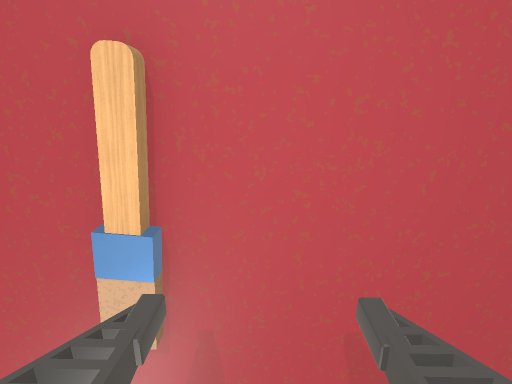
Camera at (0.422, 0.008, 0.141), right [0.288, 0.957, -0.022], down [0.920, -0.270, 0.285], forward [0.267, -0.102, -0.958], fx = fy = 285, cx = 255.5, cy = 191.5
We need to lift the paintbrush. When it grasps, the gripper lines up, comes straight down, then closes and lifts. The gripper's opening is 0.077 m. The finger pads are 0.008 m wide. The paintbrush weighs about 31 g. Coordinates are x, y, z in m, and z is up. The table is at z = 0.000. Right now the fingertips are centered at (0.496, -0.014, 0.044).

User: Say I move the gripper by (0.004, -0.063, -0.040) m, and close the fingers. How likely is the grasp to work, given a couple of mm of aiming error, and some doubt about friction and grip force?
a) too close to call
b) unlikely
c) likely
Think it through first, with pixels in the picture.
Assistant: Open fingertips: (88, 289) and (223, 291)
Their height above the table: 0.003 m
Way in: clear.
The fingers overlap it by 0.009 m from their tips.
Width at the pads: 0.031 m
Once gripped, the pads press on it head-on.
Weight: about 31 g
Center of mass: (127, 229), 0.039 m horizontally from the middle of where it's gripped
The pads can hold that.
Answer: c

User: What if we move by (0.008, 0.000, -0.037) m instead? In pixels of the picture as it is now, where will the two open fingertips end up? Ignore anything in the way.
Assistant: (193, 270) and (337, 272)
